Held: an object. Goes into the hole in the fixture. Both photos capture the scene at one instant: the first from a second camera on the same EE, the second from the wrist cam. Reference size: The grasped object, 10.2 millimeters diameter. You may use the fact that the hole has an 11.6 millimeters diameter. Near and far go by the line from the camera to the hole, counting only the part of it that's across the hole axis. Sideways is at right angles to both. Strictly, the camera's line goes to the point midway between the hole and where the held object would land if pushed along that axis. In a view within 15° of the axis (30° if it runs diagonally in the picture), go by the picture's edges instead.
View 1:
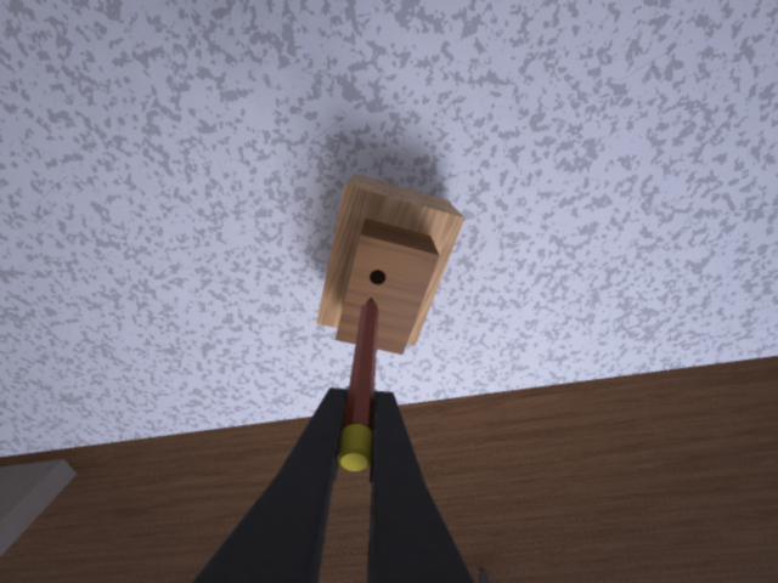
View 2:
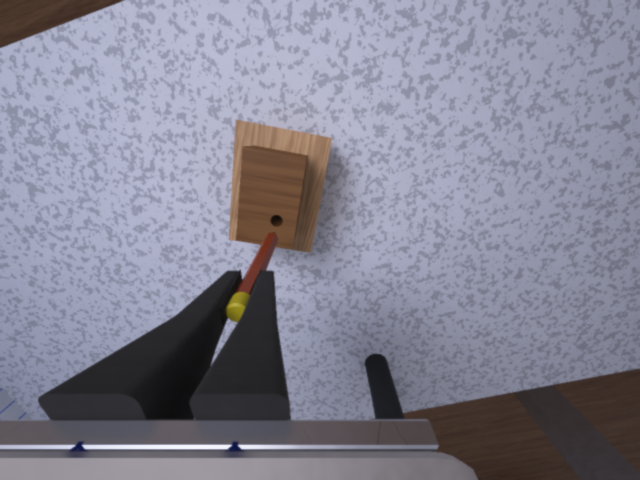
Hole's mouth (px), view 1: (377, 277)
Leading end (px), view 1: (371, 298)
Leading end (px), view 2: (274, 232)
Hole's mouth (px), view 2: (276, 220)
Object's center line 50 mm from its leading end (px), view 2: (262, 258)
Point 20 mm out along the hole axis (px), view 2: (273, 227)
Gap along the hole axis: 31.9 mm
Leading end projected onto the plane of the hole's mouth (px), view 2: (279, 221)
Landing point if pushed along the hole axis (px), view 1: (373, 276)

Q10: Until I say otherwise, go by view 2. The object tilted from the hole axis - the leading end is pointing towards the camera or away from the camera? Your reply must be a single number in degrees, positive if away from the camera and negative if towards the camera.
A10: 0

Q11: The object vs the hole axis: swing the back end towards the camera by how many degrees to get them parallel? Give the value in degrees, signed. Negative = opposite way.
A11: 0
